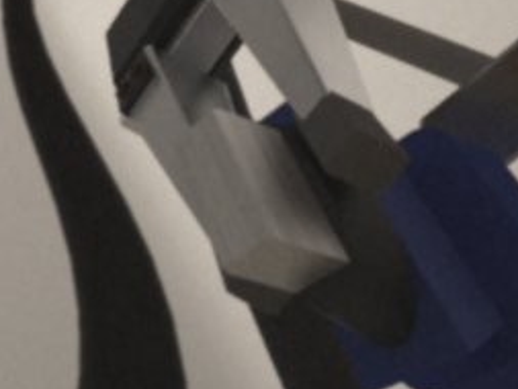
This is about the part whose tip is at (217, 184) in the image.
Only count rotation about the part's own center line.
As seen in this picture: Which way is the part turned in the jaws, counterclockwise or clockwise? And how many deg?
15 degrees clockwise
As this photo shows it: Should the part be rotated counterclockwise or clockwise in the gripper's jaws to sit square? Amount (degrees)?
15 degrees counterclockwise
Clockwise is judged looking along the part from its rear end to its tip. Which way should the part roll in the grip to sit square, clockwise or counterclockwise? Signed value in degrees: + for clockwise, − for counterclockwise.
15
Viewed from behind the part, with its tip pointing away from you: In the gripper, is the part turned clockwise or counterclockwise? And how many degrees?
15 degrees counterclockwise
